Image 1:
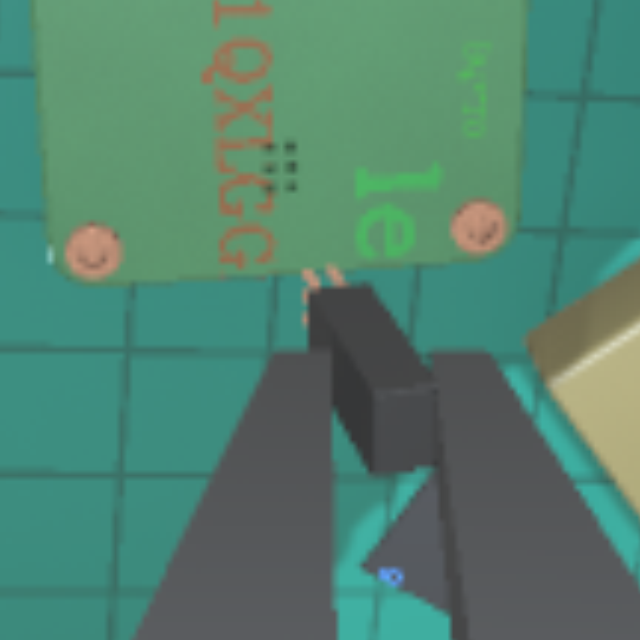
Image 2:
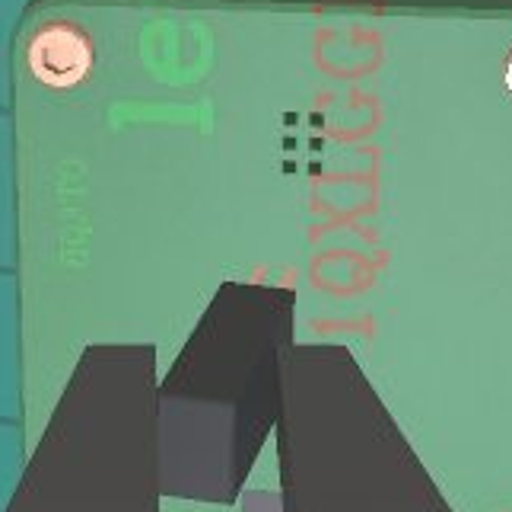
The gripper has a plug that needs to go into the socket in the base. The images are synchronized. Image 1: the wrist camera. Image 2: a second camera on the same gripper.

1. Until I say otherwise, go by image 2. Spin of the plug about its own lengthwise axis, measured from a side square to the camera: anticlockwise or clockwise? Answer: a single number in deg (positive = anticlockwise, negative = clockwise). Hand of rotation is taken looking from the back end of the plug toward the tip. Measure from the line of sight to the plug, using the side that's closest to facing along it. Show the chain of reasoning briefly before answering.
Across its tip, its midline runs from (258, 295) to (296, 300)
Square to the camera, that would run from (260, 288) to (294, 307)
So it's rolled about 25° anticlockwise
=> +25
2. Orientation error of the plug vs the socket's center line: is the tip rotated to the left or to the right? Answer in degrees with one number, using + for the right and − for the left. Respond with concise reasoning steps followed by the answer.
Tip at (277, 297)
20 mm back along its center line: (220, 401)
If it were straight, that would be at (257, 408)
The difference has a component of 37.9 px to the left
At about 12.91 px/mm, that's 37.9 / 12.91 = 2.9 mm
Its back end leans asin(2.9 / 20) = 8° that way, so its tip points to the right
=> +8
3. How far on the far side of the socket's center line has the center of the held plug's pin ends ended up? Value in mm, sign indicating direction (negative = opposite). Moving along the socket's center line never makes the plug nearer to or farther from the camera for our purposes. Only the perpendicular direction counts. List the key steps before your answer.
Image 2: tip at (277, 297), socket at (302, 143)
Image 1: tip at (318, 292), socket at (280, 168)
Let g be the gap along the axis, d the offset away from image 2's camera, and s the offset to the right in image 2
s ≈ 0.2 mm
In image 2 it looks 13.2 mm out along the axis: 0.37 g + 0.93 d = 13.2
In image 1 it looks 13.1 mm out along the axis: 0.4 g - 0.84 d - 0.36 s = 13.1
Solving: g = 34.2 mm, d = 0.6 mm
=> +0.6
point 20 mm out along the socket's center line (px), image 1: (302, 239)
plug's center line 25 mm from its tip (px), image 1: (394, 414)
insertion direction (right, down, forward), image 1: [-0.13, -0.41, 0.90]
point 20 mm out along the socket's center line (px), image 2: (288, 225)
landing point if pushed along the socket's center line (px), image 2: (303, 149)
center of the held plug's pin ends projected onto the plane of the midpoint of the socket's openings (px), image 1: (279, 164)
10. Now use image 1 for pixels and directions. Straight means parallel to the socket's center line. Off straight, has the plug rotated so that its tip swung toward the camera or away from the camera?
Toward the camera
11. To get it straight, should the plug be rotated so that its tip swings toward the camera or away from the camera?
Away from the camera
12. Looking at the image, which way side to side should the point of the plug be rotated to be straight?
Right
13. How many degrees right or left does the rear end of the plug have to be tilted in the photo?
8° left.
